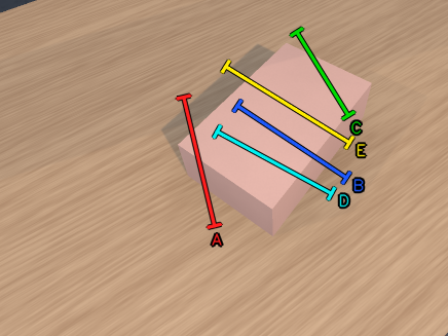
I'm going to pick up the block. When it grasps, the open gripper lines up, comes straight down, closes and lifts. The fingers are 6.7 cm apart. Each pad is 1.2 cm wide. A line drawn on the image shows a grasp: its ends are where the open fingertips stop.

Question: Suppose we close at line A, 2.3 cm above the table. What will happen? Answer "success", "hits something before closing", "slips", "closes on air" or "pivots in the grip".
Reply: slips
